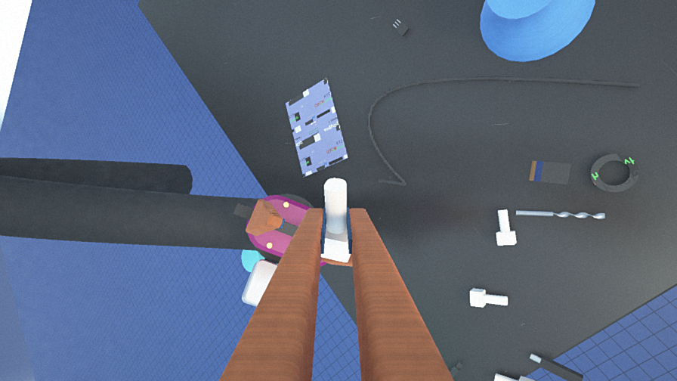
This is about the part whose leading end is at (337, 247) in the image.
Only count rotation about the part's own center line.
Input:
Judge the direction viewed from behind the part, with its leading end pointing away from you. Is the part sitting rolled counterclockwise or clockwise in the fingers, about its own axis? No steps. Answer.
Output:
Clockwise
